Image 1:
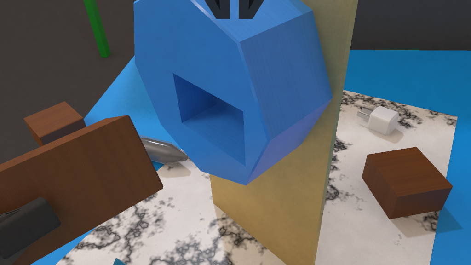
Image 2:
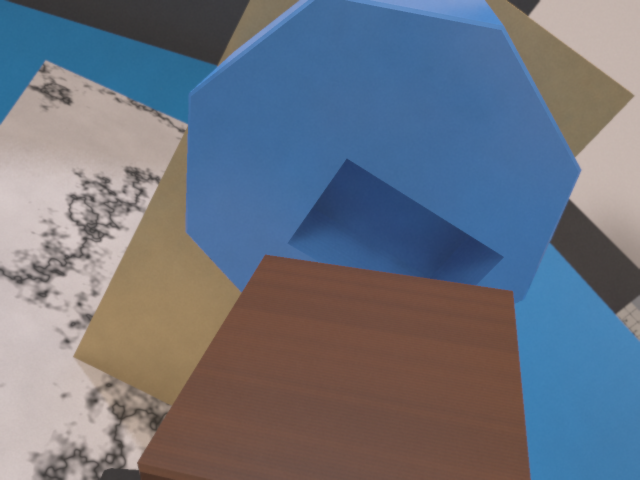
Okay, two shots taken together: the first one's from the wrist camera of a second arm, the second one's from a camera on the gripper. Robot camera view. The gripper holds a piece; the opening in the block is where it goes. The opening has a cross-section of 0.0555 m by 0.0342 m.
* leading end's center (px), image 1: [132, 148]
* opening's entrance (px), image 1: [207, 118]
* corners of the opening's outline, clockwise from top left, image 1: [172, 72], [243, 111], [245, 166], [181, 123]
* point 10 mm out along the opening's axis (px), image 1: [193, 126]
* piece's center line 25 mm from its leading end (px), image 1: [80, 174]
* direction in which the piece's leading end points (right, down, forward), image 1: [0.79, -0.43, 0.43]
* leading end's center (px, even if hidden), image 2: [379, 329]
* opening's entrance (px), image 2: [393, 250]
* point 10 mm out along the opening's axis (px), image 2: [392, 268]
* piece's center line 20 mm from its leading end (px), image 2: [364, 389]
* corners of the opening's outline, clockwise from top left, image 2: [346, 158], [504, 256], [433, 328], [287, 243]
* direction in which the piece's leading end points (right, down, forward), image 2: [0.22, -0.50, 0.84]
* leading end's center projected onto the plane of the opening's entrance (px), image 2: [384, 236]
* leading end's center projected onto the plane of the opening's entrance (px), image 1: [201, 111]

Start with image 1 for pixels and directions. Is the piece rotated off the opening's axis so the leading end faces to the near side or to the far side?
near side

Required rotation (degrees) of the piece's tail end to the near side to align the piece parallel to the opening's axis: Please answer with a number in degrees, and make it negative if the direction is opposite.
5.9

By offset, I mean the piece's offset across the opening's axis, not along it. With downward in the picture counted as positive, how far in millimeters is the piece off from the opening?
-4.9 mm

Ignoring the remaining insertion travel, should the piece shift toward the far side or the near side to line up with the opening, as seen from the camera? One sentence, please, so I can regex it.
It should shift toward the near side.

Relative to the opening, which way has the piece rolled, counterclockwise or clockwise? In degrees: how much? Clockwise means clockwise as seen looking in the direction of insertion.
30.2 degrees counterclockwise

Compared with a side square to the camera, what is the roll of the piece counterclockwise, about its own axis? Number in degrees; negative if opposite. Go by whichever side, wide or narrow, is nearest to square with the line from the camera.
-8.4

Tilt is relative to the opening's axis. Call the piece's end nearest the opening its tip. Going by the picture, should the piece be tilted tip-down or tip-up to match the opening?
tip-up

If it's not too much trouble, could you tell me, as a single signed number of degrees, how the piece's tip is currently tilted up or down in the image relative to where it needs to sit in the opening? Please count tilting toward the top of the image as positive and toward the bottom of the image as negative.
-2.1°

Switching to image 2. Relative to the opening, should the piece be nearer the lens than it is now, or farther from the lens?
Farther

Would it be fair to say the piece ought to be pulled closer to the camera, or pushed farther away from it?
pushed

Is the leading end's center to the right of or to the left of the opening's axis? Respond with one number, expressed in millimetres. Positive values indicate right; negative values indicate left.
-2.8

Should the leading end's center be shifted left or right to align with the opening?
right
